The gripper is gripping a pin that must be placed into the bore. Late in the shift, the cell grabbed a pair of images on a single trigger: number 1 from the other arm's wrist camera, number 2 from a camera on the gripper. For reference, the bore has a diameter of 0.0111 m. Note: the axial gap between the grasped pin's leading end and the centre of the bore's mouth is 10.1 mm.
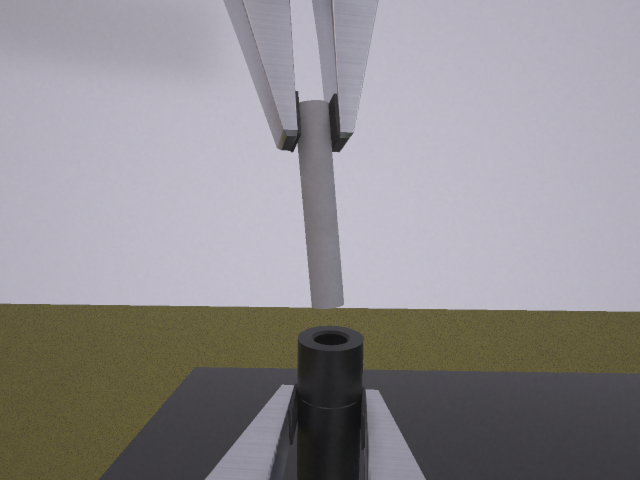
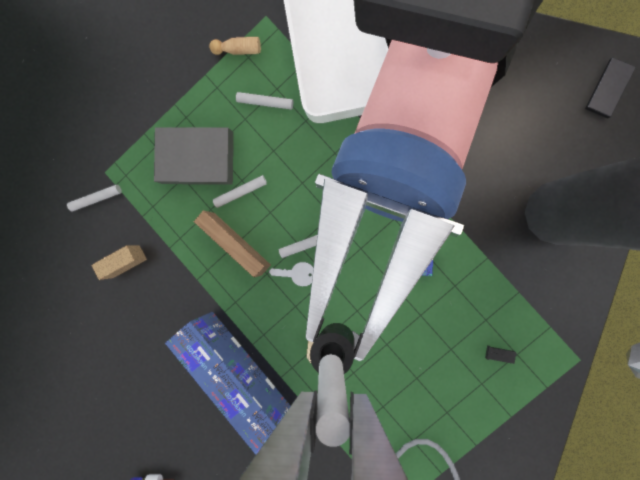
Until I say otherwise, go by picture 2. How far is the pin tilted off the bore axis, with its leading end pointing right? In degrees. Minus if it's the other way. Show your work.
Leading end at (330, 366)
50 mm back along its center line: (332, 410)
If it were straight, that would be at (322, 394)
The difference has a component of 10.4 px right
At about 2.88 px/mm, that's 10.4 / 2.88 = 3.6 mm
Its rear end leans asin(3.6 / 50) = 4° that way, so its leading end points left
Final answer: -4

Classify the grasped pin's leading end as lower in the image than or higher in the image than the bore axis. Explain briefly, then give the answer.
Leading end at (330, 366), bore at (331, 355)
Gap along the axis ≈ 10.1 mm
Pushed straight in, it lands at (332, 362)
Its miss has a component of 6.8 px toward the bottom of the picture
Scale that way ≈ 2.08 px/mm
Offset = 6.8 / 2.08 = 3.3 mm
Final answer: Lower

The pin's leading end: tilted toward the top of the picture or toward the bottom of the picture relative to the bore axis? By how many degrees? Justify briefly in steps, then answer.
Leading end at (330, 366)
50 mm back along its center line: (332, 410)
If it were straight, that would be at (322, 394)
The difference has a component of 15.4 px toward the bottom of the picture
At about 2.95 px/mm, that's 15.4 / 2.95 = 5.2 mm
Its rear end leans asin(5.2 / 50) = 6° that way, so its leading end points toward the top of the picture
Final answer: Up, 6°

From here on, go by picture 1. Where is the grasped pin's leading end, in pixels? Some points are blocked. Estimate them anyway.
(327, 304)

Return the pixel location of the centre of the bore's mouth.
(330, 337)

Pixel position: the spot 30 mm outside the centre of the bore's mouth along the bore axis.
(332, 247)

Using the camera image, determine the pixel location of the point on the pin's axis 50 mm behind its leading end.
(315, 152)

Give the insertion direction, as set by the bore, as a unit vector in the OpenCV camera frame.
[-0.02, 0.98, 0.18]

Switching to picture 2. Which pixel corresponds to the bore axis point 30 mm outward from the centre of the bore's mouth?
(327, 367)

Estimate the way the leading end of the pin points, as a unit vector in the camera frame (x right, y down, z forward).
[0.01, -0.03, 1.00]

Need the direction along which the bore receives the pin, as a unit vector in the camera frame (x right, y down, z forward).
[0.08, 0.07, 0.99]

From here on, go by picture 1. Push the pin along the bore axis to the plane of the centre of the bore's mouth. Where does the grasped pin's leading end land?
(327, 333)

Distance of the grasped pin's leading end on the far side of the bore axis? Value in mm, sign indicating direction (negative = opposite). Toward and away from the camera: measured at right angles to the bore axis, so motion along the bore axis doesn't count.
3.0
